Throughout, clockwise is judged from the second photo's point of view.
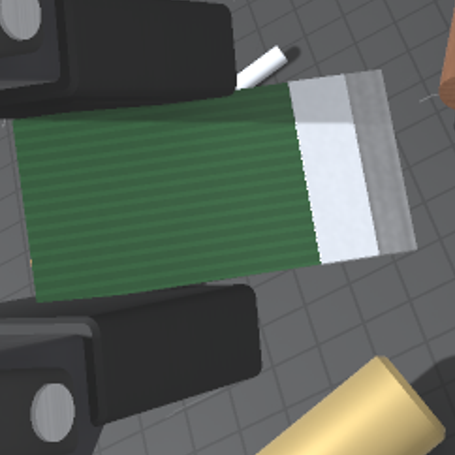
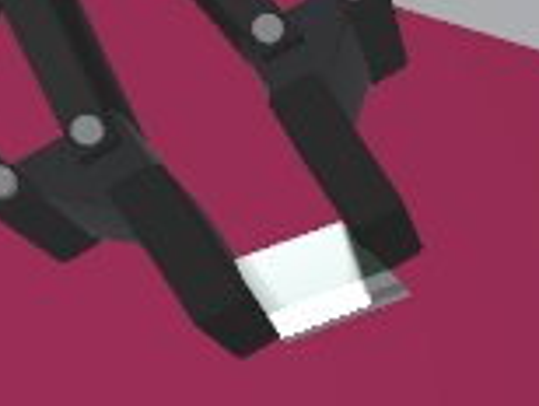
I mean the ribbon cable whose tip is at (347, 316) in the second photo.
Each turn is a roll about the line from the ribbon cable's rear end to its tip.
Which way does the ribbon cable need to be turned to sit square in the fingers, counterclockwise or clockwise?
counterclockwise
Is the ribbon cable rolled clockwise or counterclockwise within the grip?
clockwise
